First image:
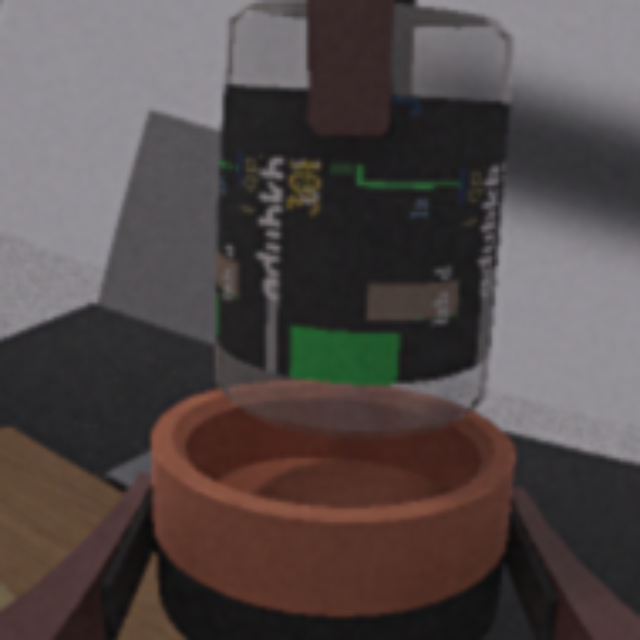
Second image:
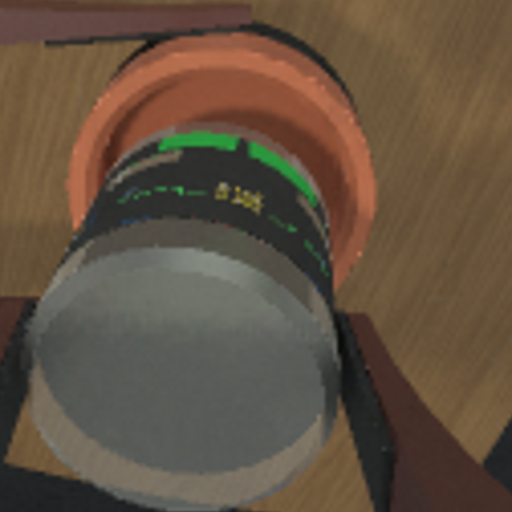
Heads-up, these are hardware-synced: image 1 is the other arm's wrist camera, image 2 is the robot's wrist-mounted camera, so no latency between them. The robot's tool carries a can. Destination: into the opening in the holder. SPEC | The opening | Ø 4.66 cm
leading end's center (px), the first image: (350, 390)
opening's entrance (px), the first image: (333, 435)
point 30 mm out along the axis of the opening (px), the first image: (342, 248)
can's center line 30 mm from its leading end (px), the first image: (360, 196)
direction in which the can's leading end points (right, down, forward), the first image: [-0.07, 0.99, 0.09]
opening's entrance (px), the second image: (220, 199)
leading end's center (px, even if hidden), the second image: (211, 228)
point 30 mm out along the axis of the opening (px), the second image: (211, 268)
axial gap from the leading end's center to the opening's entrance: 8.3 mm
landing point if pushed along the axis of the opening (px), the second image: (213, 211)
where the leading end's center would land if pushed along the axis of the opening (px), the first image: (348, 440)

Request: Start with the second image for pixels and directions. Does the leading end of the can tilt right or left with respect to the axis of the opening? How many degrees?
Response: right, 2 degrees

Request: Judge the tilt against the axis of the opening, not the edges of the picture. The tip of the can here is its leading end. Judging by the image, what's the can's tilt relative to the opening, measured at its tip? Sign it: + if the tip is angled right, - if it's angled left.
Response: 2°

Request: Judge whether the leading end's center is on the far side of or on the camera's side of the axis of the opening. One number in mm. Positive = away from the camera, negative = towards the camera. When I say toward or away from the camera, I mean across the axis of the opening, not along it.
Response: 2.5

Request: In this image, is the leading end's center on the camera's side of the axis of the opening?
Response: no
